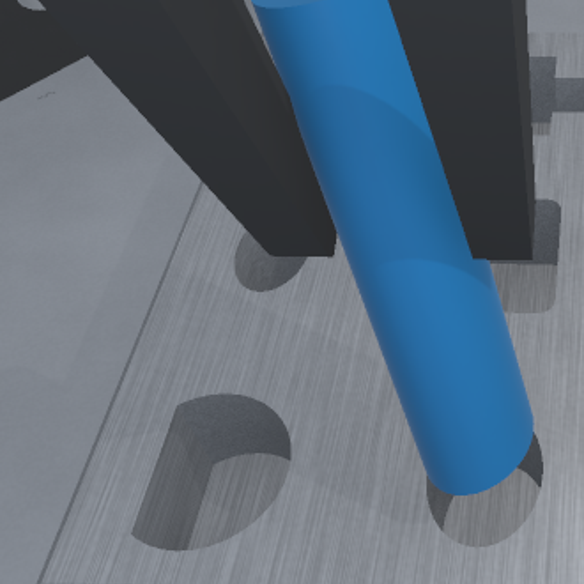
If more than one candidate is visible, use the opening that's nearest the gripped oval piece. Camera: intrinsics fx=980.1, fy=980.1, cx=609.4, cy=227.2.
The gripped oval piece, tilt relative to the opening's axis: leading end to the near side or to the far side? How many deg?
19.7° to the near side
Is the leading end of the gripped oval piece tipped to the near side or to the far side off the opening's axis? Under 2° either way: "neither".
near side
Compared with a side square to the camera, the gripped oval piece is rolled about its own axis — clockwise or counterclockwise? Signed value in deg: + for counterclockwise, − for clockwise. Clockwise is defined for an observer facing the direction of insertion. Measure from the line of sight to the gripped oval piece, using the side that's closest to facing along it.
-21.2
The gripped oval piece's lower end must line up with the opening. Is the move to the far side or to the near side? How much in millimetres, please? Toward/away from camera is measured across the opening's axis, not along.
0.6 mm to the near side
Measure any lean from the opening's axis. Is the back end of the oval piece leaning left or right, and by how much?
Left, 5.4°
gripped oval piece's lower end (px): [479, 438]
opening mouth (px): [485, 472]
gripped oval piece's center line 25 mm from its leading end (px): [426, 274]
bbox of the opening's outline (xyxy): [426, 406, 542, 546]
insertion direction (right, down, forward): [0.00, 0.66, 0.75]
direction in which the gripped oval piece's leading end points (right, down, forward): [0.17, 0.85, 0.51]
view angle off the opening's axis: 28.1°
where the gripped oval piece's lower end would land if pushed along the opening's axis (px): [485, 468]
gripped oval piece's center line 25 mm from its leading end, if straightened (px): [456, 321]
